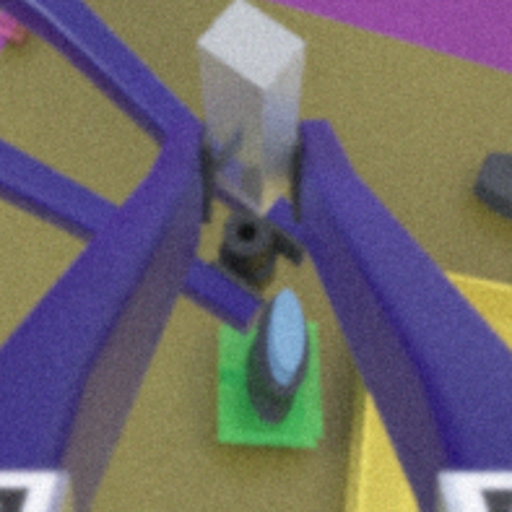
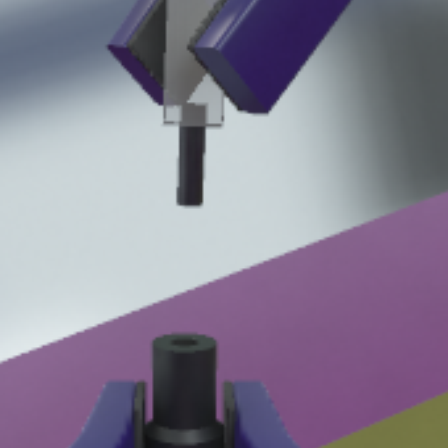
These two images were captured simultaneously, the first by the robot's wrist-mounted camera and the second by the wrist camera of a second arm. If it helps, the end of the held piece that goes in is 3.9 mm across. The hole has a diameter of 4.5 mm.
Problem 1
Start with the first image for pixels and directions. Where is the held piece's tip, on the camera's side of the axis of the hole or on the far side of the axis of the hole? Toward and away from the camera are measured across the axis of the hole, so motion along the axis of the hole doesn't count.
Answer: Camera's side

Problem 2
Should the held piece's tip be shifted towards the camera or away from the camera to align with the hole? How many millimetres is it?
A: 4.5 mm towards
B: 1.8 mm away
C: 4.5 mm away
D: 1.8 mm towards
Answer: B

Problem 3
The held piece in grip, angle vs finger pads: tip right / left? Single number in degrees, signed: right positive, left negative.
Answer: 0.0

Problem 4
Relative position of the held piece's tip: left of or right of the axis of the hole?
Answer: Right

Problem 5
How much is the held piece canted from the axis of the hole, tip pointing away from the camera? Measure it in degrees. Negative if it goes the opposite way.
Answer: 3.3

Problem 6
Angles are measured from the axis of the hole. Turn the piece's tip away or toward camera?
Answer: toward

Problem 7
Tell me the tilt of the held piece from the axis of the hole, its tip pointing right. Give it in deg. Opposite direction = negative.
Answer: 0.0
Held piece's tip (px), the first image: x=252, y=201
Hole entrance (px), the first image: x=247, y=231
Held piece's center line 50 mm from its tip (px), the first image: x=251, y=91
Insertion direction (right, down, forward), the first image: [0.03, 0.45, 0.89]
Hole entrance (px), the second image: x=184, y=342
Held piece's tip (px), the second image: x=189, y=205
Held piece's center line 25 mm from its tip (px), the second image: x=197, y=31
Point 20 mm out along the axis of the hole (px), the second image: x=184, y=215
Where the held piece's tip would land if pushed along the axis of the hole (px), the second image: x=189, y=338
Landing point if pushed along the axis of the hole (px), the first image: x=252, y=239
